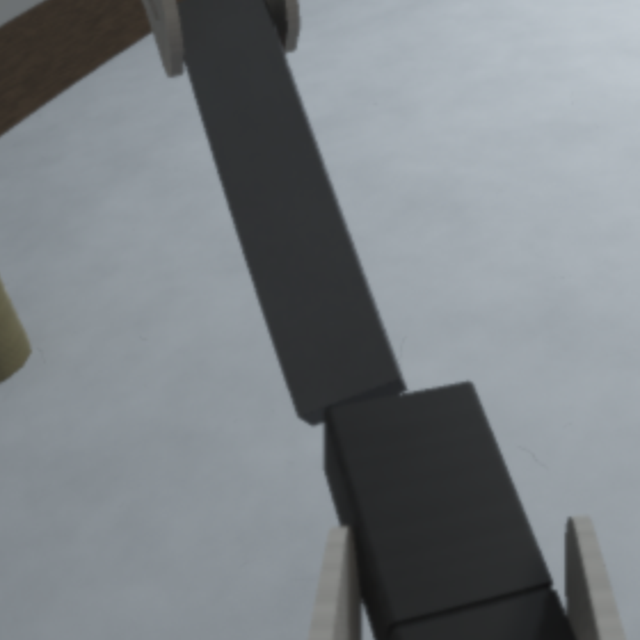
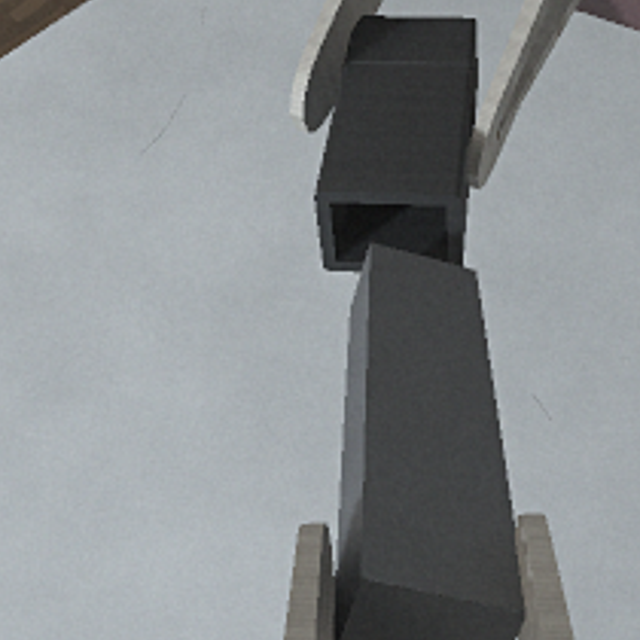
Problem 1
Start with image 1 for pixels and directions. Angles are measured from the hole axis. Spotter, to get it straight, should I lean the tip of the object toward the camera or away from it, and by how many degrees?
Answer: Toward the camera, 22°

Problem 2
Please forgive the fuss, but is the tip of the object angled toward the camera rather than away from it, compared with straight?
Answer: No

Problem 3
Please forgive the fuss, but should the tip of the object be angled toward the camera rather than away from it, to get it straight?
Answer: Yes

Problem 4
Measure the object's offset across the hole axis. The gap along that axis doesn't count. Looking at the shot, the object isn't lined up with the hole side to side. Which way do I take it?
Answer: Right

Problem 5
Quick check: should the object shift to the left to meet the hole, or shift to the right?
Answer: It should shift to the right.

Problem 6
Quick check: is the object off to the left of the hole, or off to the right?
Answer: It's off to the left.

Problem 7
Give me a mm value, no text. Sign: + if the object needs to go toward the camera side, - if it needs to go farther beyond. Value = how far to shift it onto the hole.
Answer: 2.3

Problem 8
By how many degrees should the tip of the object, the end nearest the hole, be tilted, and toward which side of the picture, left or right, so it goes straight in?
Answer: 2° to the left

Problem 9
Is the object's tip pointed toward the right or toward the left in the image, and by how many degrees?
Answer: Toward the right, 2°
